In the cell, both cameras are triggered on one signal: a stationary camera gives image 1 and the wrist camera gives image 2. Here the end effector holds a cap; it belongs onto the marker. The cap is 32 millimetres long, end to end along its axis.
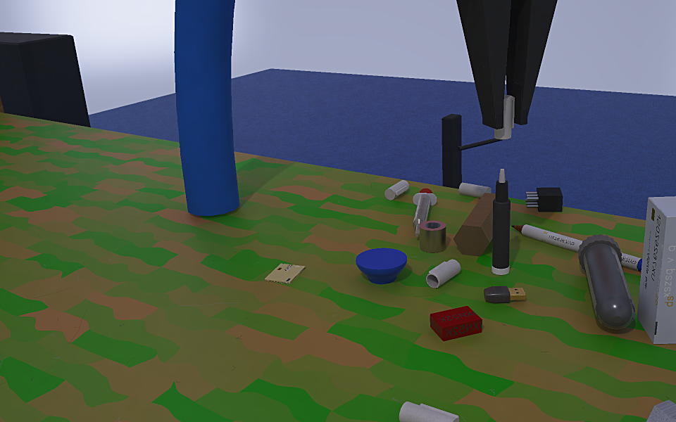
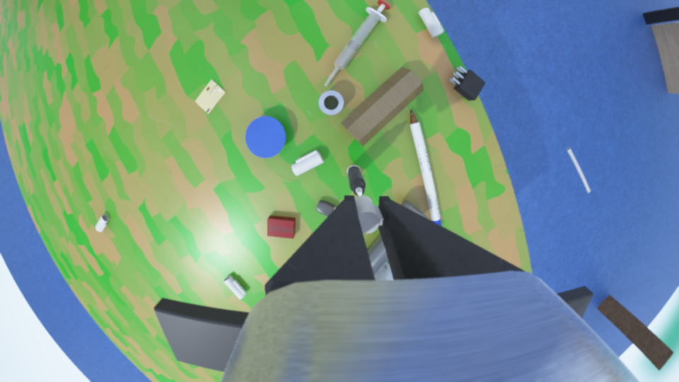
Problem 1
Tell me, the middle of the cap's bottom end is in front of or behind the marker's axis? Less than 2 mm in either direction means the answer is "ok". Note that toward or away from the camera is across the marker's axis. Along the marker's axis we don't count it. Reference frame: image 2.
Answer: ok

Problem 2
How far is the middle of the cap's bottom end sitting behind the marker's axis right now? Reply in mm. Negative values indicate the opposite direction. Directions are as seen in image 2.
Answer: 0

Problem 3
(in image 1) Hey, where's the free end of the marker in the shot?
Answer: (502,169)

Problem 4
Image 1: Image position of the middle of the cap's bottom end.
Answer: (502,137)

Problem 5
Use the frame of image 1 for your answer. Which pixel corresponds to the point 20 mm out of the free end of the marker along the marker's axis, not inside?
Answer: (502,144)

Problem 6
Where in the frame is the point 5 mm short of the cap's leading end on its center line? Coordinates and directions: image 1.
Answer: (502,131)

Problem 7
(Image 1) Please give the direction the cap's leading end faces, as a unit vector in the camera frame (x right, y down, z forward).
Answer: [0.06, 0.93, 0.35]

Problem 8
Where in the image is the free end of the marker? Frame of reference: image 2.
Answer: (359,193)

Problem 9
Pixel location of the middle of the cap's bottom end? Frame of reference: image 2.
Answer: (362,204)

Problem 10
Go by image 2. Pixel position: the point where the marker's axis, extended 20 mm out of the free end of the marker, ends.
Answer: (362,201)

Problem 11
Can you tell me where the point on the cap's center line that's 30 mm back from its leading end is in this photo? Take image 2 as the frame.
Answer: (367,221)

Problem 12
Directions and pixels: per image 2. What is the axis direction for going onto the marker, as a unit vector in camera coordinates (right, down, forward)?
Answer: [0.00, -0.26, 0.96]

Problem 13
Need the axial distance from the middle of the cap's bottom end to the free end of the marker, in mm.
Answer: 26 mm

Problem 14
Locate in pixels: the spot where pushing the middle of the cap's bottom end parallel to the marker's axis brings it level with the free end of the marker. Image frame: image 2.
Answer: (359,193)

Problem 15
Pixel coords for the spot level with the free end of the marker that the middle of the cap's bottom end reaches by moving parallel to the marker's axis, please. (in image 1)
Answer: (502,169)
